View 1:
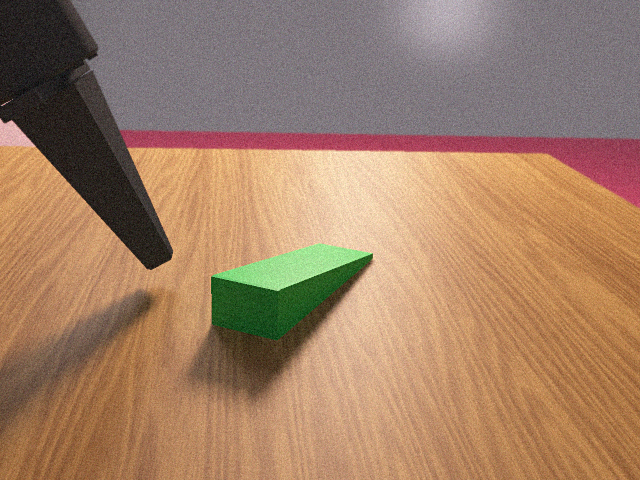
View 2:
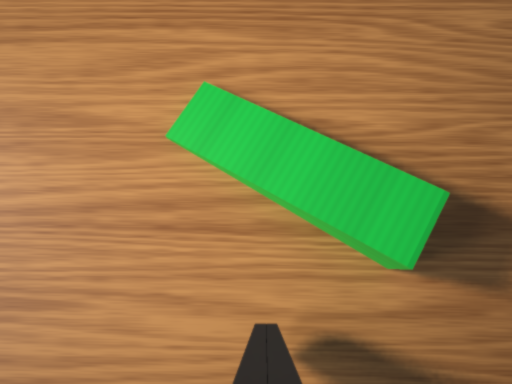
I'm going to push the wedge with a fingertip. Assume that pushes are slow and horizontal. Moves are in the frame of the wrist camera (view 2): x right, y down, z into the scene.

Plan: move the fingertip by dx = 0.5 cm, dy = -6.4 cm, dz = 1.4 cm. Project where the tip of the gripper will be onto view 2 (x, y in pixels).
(277, 163)

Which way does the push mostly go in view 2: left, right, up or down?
up

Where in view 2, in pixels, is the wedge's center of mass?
(321, 181)

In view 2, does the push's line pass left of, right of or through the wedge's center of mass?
Left of it

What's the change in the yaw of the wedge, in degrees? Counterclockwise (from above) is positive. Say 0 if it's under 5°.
-23

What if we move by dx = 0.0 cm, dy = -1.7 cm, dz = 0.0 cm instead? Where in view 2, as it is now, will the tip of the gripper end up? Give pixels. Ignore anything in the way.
(264, 288)
